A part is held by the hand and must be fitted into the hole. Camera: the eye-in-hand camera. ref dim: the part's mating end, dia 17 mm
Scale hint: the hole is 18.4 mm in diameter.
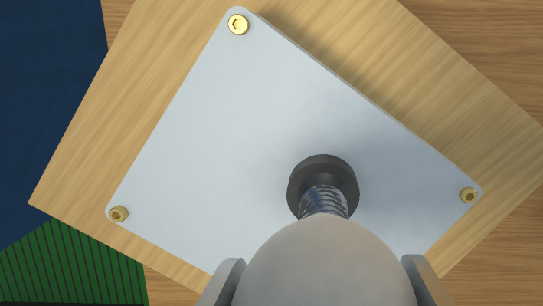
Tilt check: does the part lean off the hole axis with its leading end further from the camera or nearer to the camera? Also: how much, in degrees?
further, 1°

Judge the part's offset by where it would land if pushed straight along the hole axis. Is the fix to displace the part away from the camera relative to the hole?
No

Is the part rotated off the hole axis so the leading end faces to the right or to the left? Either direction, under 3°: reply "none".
none

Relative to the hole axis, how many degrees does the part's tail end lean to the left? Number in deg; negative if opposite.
0
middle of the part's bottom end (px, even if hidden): (323, 204)
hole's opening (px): (323, 196)
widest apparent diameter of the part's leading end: 43 px
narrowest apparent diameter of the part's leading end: 38 px
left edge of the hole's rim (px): (297, 196)
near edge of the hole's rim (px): (322, 173)
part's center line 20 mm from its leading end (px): (323, 246)
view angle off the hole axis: 33°
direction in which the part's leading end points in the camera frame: [-0.01, -0.24, 0.97]
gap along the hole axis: 2 mm
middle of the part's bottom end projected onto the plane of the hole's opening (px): (323, 201)
